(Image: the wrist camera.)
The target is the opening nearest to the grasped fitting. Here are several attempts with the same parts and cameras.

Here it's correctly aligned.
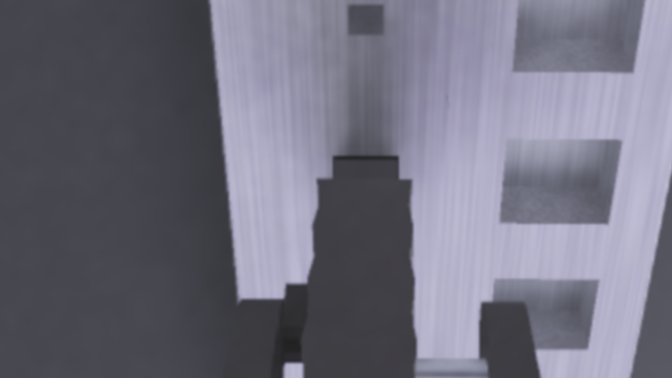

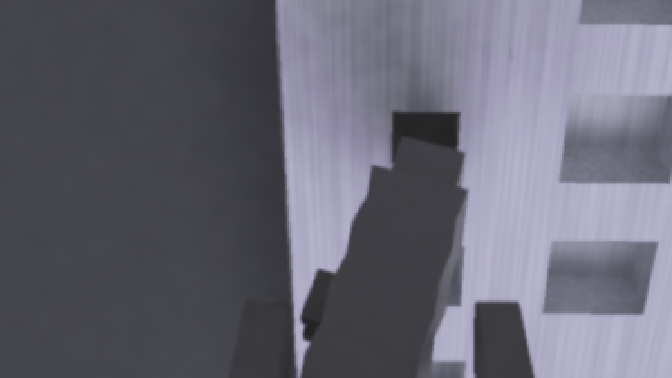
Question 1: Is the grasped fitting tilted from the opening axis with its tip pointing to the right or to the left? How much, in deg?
Right, 17°

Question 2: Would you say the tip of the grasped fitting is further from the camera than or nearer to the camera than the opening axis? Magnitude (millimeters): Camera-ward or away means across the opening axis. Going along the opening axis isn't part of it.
Further, 1.2 mm

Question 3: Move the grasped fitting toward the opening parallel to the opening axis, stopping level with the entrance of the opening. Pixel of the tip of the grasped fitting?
[432, 145]

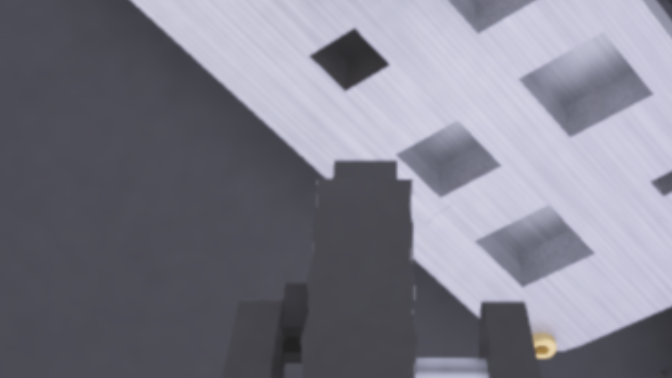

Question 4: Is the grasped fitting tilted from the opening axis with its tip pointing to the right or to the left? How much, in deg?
0°

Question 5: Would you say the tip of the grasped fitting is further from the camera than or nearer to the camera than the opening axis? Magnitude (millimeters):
Further, 2.8 mm

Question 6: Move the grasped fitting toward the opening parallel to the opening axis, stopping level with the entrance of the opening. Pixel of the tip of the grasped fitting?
[369, 75]

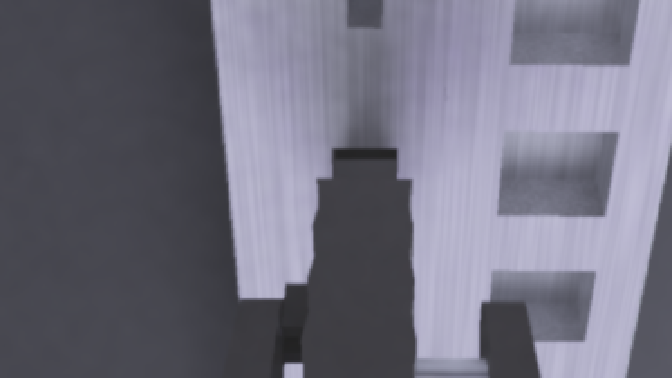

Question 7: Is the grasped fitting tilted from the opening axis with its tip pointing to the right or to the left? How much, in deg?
0°

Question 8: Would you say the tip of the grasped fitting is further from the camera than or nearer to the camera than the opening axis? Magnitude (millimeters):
0.0 mm

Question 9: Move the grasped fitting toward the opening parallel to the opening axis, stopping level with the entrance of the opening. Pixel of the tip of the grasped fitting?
[366, 173]

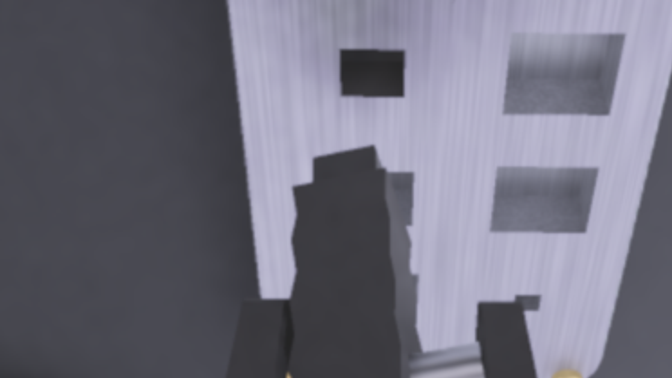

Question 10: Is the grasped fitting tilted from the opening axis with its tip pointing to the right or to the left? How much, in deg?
Left, 4°

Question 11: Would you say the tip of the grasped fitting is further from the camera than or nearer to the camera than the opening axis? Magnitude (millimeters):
Further, 7.7 mm

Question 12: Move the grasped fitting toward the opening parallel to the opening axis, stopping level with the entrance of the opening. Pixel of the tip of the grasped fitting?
[353, 113]

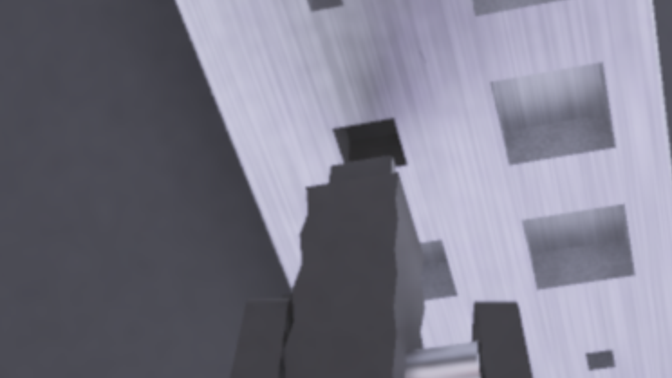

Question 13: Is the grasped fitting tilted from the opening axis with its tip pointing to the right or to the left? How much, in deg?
Right, 1°

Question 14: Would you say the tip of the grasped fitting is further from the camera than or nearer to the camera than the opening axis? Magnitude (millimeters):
0.0 mm

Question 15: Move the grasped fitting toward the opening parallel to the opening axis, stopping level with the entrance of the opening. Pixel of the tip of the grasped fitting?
[369, 147]

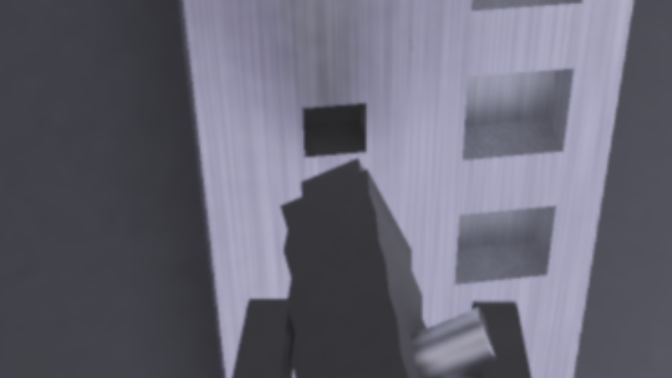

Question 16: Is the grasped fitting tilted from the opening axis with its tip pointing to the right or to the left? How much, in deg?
Left, 1°

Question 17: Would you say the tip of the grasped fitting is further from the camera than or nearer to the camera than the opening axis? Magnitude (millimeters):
Further, 4.0 mm

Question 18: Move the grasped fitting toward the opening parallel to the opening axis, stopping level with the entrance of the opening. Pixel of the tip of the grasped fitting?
[336, 153]

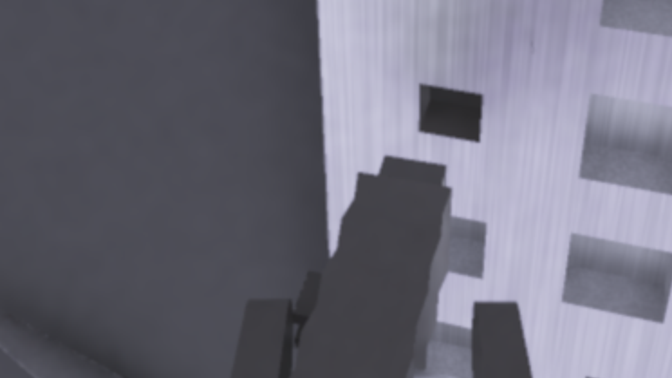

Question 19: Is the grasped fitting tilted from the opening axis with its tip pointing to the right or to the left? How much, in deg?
Left, 2°

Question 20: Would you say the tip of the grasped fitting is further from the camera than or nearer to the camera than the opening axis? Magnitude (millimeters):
Further, 4.4 mm

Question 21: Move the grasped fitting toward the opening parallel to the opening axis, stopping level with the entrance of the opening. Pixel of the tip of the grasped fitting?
[431, 132]
